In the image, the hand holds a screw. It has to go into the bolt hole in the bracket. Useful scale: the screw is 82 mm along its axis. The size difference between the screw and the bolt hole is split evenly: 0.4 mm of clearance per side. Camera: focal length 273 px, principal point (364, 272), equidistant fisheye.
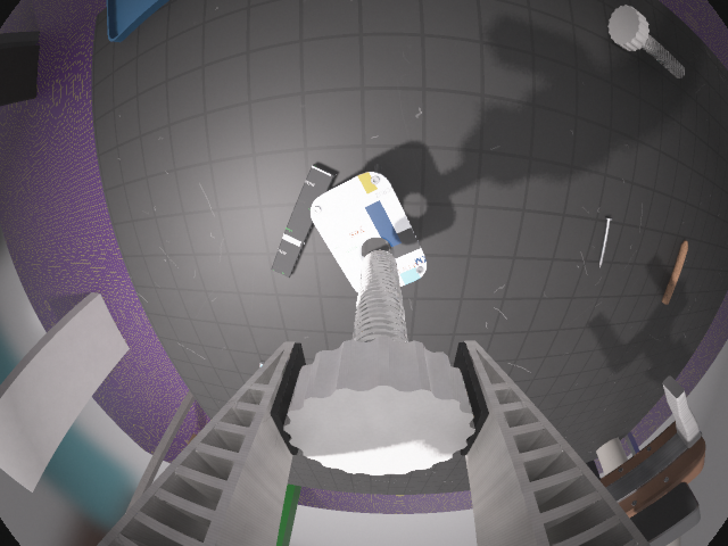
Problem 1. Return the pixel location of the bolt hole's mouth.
(376, 252)

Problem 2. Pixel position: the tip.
(379, 265)

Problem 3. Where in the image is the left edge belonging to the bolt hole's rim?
(360, 251)

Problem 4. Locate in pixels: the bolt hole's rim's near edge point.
(377, 237)

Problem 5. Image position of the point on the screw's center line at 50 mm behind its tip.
(380, 340)

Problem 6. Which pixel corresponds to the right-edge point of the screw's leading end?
(395, 266)

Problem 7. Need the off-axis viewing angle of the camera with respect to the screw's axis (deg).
25°

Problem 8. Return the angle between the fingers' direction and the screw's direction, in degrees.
0°

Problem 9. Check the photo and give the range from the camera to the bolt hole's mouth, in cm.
14.5 cm

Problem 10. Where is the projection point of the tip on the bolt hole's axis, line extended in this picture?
(374, 275)

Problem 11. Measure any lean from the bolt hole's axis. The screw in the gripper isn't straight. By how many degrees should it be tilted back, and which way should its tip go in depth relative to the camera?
2°, tip toward the camera

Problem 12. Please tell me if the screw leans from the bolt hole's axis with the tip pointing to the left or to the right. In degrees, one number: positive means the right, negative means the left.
-2

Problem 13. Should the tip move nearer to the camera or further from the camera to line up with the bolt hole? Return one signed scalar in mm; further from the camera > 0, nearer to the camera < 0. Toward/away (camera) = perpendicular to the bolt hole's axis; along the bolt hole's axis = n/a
+5

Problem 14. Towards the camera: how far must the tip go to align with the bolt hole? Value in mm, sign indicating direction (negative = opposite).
-5
